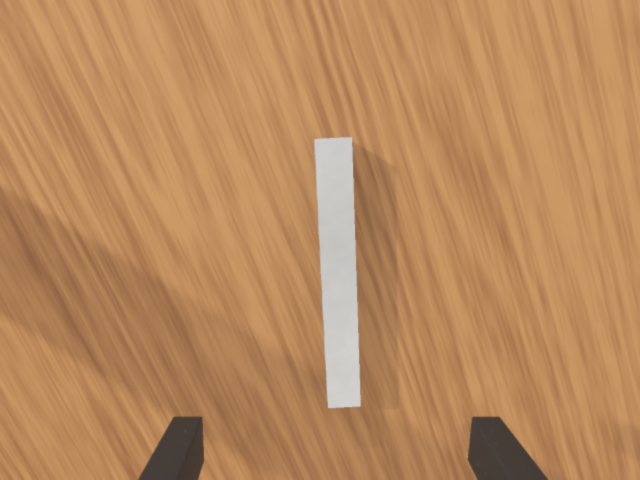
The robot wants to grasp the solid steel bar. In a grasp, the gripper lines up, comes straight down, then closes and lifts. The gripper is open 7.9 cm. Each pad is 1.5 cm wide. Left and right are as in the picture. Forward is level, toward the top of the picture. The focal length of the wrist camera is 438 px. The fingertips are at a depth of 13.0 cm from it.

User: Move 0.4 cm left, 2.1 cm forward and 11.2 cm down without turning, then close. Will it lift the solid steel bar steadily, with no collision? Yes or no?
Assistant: Yes

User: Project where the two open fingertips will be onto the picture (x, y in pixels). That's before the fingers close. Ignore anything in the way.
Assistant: [243, 267] and [390, 269]

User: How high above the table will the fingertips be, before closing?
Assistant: 0.5 cm

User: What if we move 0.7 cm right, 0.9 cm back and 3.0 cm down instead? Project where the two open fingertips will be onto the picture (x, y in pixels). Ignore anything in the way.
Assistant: [244, 407] and [458, 407]
